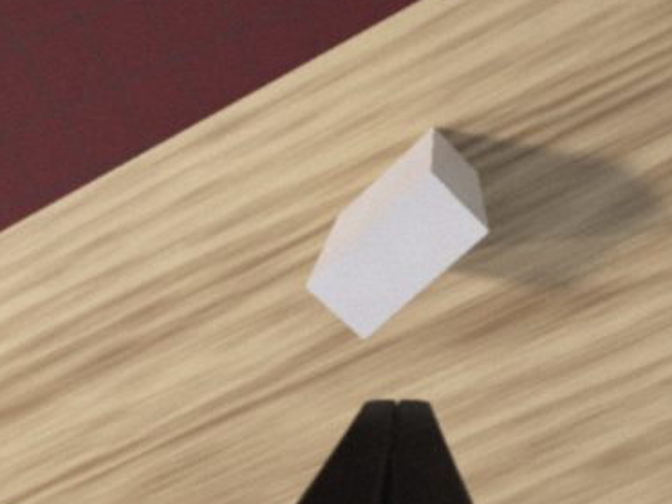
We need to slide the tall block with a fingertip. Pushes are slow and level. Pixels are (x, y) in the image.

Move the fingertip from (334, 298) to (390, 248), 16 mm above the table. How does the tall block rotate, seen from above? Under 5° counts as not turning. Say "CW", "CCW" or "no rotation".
CCW
